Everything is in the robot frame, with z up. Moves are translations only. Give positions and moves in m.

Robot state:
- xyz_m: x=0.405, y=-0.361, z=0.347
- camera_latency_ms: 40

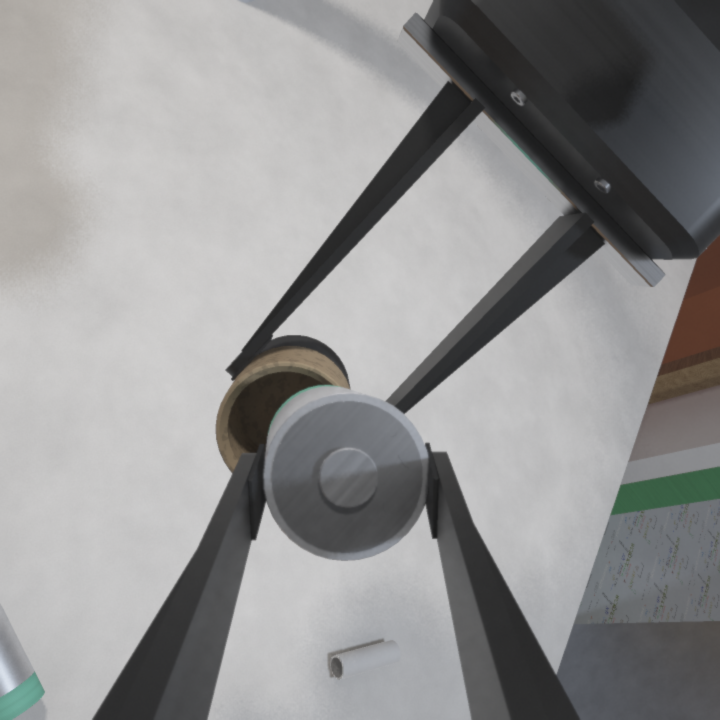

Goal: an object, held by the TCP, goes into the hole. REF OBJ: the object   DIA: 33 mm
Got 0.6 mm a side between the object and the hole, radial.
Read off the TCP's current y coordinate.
-0.361 m

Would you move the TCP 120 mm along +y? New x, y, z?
x=0.405, y=-0.241, z=0.347
